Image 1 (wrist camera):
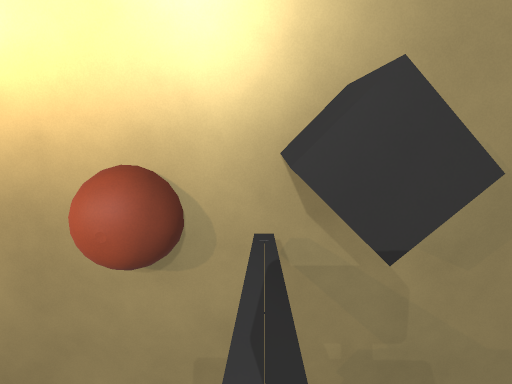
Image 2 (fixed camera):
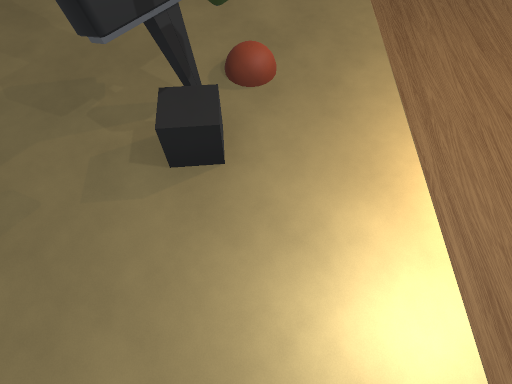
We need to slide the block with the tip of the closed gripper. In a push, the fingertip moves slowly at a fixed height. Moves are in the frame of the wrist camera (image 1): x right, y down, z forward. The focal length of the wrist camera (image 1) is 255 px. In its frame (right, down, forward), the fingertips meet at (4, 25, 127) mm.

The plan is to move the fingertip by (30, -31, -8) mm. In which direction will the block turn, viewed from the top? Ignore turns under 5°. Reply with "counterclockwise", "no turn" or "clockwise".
no turn

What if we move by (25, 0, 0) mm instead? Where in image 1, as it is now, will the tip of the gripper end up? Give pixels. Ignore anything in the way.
(314, 241)

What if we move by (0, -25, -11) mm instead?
(264, 191)

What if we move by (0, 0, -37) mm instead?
(267, 262)

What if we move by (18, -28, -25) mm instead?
(311, 182)

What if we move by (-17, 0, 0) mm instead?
(229, 241)

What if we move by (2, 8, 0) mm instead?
(267, 258)
